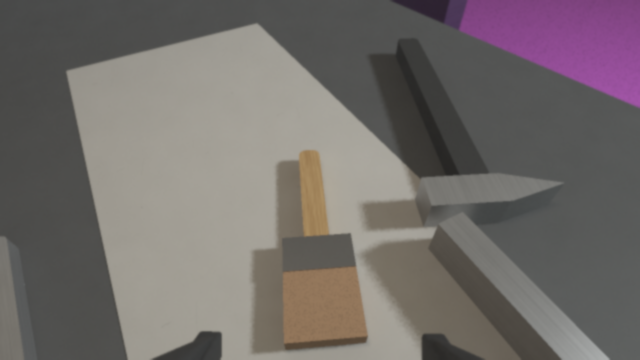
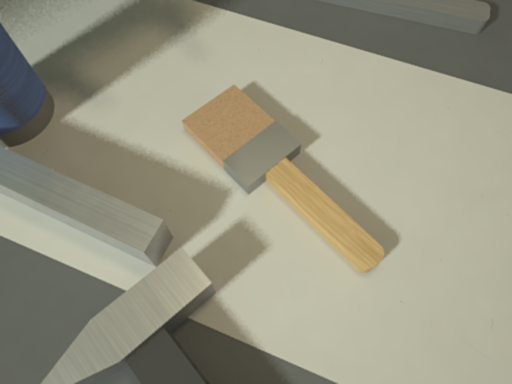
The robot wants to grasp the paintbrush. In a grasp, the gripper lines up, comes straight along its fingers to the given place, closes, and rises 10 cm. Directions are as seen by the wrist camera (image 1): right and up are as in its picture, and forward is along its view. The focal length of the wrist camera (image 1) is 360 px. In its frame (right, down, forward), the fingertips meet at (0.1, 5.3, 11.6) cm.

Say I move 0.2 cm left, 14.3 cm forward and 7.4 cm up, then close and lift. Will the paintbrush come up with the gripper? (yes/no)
no

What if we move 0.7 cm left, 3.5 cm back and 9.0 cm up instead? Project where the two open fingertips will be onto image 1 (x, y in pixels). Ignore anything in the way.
(151, 16) and (434, 18)

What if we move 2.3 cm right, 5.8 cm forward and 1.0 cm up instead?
(301, 269) and (434, 270)

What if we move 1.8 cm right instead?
(279, 344) and (478, 346)

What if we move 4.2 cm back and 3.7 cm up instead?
(167, 256) and (478, 259)

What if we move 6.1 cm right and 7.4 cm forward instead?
(376, 280) and (497, 281)
